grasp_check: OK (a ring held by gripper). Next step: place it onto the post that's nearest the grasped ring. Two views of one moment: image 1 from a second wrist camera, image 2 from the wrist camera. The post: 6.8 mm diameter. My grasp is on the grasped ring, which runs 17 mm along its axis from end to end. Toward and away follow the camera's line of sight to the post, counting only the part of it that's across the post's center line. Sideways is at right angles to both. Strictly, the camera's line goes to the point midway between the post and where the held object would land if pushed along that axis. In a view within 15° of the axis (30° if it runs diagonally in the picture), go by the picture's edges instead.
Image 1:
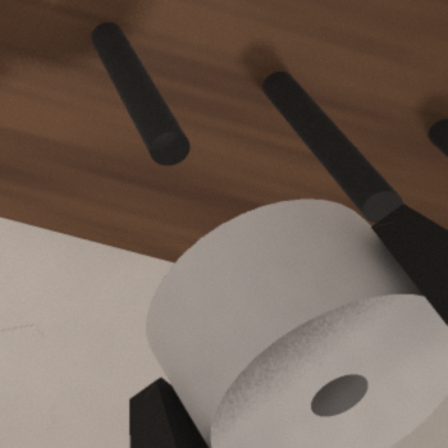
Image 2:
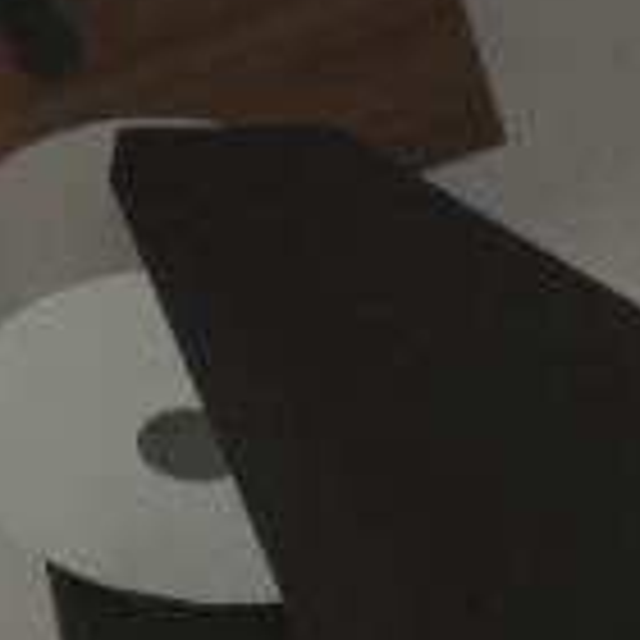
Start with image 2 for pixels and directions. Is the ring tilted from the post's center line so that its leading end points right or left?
Right
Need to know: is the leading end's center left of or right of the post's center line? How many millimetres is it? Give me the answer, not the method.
Left, 2.6 mm
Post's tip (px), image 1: (170, 149)
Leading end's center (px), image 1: (260, 293)
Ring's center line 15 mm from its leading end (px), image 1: (330, 384)
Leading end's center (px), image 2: (156, 280)
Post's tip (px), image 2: (49, 52)
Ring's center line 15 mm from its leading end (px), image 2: (189, 426)
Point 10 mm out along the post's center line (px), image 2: (86, 109)
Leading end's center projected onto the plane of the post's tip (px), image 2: (21, 55)
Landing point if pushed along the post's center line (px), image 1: (182, 157)
